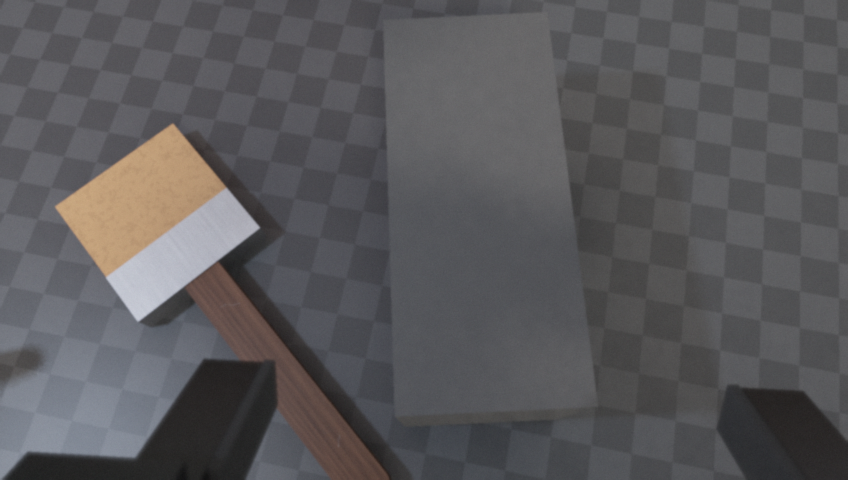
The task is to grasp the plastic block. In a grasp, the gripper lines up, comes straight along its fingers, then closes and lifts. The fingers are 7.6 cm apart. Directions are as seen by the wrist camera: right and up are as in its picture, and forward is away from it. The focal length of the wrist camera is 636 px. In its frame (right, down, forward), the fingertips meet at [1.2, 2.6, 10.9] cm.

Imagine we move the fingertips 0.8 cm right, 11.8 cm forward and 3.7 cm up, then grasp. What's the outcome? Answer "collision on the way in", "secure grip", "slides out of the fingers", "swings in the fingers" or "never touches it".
secure grip

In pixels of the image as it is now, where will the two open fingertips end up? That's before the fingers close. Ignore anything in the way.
[375, 204] and [588, 214]

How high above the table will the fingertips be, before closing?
6.8 cm

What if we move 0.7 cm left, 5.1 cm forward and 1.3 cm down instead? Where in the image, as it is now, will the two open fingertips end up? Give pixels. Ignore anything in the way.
[296, 389] and [597, 406]

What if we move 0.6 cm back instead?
[268, 390] and [738, 416]

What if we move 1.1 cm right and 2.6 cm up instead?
[343, 233] and [788, 254]

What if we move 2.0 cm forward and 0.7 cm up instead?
[299, 327] and [675, 346]

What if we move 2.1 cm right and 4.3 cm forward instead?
[404, 341] and [723, 358]

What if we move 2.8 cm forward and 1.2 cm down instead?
[306, 408] and [660, 428]

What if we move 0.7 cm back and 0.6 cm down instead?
[268, 425] and [740, 452]
